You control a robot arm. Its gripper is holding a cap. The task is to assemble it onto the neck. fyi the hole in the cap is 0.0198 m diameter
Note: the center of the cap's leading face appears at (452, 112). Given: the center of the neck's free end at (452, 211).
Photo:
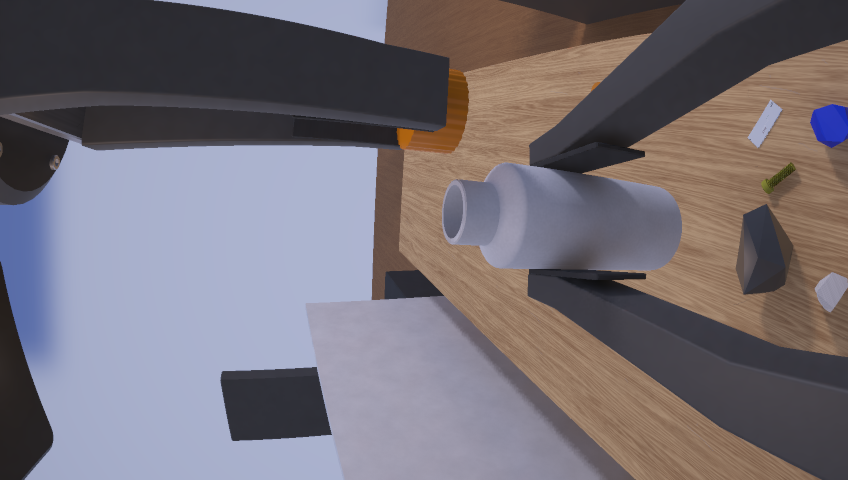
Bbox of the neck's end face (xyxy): [441, 179, 465, 244]
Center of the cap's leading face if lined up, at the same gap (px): (447, 211)
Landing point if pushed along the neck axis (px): (456, 112)
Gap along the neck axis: 2 mm
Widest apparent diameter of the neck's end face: 65 px
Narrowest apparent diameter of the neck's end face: 24 px
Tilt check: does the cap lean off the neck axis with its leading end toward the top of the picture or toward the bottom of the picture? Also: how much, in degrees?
1° up
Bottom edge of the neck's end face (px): (448, 243)
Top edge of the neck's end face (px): (456, 179)
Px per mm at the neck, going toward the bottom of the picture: 3.5
